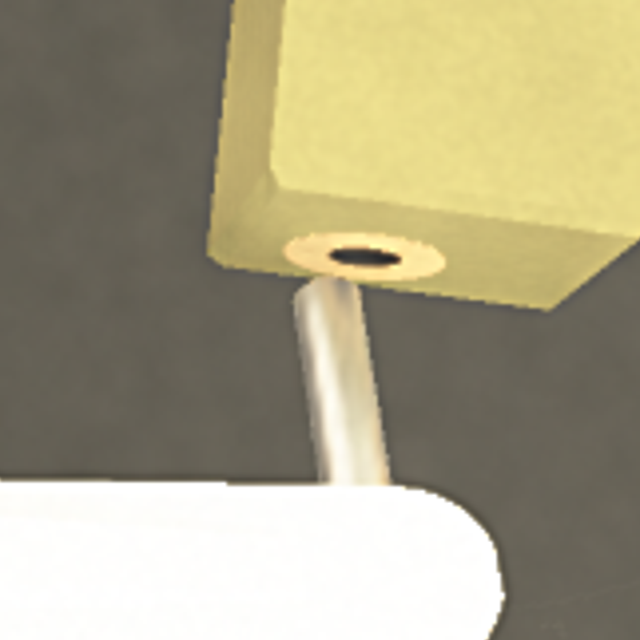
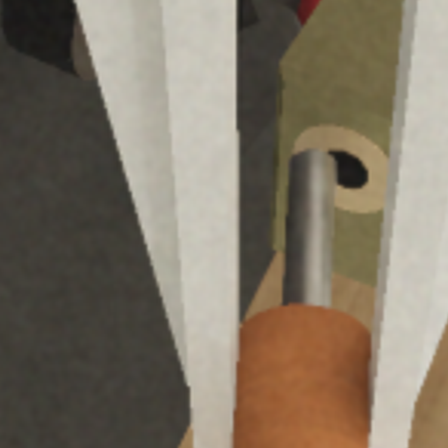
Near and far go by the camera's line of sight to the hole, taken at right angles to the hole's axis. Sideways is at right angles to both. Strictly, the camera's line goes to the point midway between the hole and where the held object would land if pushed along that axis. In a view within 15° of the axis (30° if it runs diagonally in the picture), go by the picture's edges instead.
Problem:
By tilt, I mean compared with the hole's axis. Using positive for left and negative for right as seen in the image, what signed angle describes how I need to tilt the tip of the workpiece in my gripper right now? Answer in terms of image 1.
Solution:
-11°

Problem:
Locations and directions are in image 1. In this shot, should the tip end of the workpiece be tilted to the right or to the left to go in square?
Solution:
It should be tilted to the right.

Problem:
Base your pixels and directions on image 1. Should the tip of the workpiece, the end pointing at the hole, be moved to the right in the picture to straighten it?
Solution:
Yes

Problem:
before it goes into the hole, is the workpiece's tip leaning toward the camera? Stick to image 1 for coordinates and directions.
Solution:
no

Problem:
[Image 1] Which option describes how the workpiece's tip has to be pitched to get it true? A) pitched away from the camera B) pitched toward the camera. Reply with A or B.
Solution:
B

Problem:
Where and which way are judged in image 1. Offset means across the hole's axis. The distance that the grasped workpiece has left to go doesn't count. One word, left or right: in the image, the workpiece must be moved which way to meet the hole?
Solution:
right

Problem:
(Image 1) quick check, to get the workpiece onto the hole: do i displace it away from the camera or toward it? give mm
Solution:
toward the camera, 2 mm

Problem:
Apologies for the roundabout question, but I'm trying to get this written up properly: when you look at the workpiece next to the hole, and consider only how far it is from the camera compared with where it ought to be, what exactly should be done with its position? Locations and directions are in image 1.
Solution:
Move it closer to the camera

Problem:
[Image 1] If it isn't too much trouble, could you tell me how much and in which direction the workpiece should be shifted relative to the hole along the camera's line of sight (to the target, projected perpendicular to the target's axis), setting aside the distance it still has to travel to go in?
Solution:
2 mm toward the camera
